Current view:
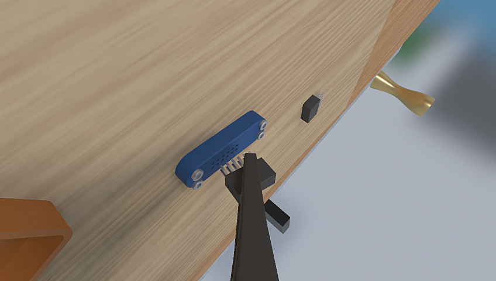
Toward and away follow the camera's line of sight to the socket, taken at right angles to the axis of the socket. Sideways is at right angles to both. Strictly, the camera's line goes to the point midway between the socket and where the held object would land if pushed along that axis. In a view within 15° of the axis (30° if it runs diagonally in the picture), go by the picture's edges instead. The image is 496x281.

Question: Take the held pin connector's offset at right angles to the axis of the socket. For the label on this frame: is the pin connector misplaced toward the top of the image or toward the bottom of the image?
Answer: Top
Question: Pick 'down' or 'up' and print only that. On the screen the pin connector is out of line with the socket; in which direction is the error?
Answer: up
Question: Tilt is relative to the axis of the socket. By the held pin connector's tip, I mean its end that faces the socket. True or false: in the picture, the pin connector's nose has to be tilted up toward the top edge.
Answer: False
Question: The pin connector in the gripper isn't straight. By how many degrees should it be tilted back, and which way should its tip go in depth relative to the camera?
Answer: 12.9°, tip toward the camera
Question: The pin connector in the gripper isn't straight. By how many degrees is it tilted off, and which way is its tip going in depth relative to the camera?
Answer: 12.9°, tip away from the camera
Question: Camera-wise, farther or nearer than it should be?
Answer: Farther
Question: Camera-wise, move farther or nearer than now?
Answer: Nearer
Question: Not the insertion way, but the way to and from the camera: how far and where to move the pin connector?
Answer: 3.4 mm closer to the camera
